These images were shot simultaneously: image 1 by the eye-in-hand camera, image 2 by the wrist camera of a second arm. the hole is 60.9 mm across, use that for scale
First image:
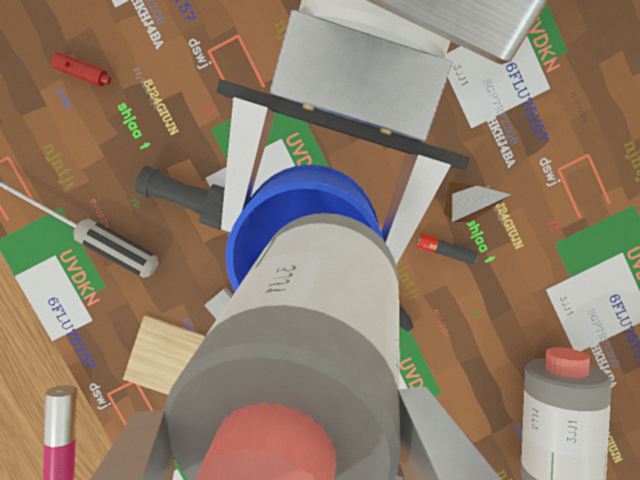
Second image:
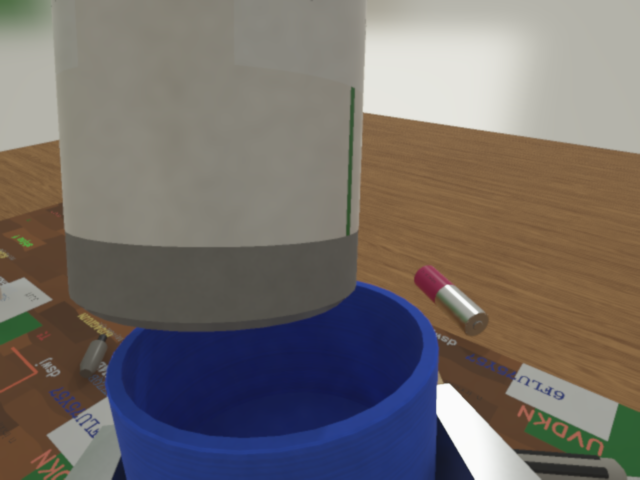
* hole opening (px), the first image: (305, 261)
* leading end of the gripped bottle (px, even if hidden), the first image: (328, 276)
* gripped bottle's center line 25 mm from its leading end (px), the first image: (318, 309)
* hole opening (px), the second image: (275, 334)
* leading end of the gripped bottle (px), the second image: (221, 288)
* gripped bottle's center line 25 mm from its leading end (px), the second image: (220, 161)
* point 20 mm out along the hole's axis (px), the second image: (267, 244)
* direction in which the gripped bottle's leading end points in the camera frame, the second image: [-0.02, 0.99, 0.15]
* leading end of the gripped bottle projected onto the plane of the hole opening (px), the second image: (228, 341)
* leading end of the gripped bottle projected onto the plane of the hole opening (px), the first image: (328, 267)
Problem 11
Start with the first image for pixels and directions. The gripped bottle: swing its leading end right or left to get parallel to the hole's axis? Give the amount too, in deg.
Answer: left, 7.4°
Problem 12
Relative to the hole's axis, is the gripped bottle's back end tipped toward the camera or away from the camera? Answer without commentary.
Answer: away
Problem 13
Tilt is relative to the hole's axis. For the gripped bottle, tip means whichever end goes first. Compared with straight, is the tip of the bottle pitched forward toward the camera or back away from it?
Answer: The tip is pitched forward toward the camera.
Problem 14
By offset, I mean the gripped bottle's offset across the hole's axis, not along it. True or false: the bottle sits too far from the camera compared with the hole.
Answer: True
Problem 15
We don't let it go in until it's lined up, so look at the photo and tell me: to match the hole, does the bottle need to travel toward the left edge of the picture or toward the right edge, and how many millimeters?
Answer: Toward the left edge, 9.7 mm
